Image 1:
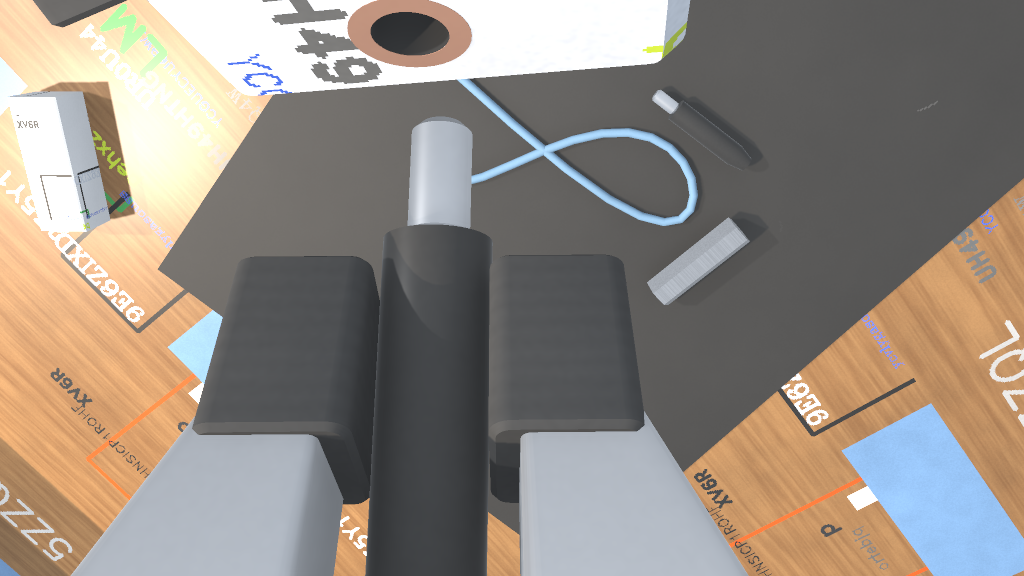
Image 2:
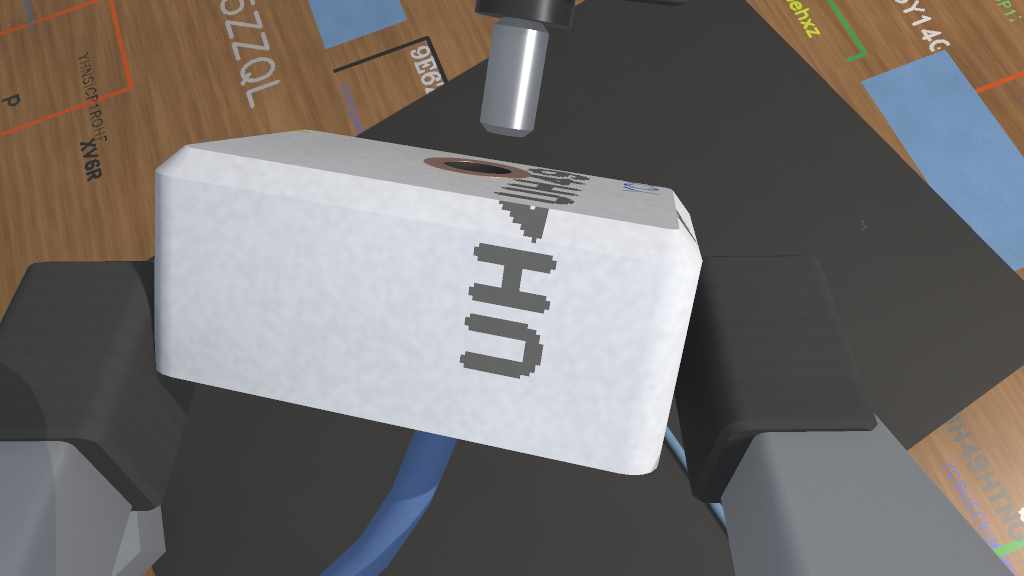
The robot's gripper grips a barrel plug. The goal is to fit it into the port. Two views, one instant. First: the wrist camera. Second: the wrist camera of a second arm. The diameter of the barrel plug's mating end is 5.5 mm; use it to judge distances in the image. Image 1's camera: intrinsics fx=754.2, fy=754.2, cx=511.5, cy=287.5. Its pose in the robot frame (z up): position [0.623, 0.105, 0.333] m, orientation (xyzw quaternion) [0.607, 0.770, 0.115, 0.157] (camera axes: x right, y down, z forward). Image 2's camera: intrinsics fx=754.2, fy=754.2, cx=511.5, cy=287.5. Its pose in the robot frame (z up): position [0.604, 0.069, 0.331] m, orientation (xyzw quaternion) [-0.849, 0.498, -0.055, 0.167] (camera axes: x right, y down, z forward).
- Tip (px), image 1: (442, 126)
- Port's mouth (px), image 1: (410, 34)
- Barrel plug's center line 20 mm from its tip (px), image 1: (434, 343)
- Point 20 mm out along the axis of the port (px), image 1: (403, 285)
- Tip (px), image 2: (505, 133)
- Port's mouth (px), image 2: (477, 167)
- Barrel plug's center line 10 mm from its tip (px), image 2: (521, 30)
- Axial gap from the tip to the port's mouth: 2.3 mm
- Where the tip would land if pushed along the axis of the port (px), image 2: (502, 156)
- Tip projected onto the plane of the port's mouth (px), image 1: (442, 102)
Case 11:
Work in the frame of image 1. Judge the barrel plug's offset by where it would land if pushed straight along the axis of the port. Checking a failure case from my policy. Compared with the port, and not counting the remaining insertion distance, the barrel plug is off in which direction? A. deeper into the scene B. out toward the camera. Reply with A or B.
A
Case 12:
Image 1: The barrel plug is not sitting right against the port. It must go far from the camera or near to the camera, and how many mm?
Near to the camera, by 10.9 mm.
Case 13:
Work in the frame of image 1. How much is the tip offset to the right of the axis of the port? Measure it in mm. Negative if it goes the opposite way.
2.8
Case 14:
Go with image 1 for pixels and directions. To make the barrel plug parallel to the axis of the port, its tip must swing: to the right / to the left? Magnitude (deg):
1.2 deg left
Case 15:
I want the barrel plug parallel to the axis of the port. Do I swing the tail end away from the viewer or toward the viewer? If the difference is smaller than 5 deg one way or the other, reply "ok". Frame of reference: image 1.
ok
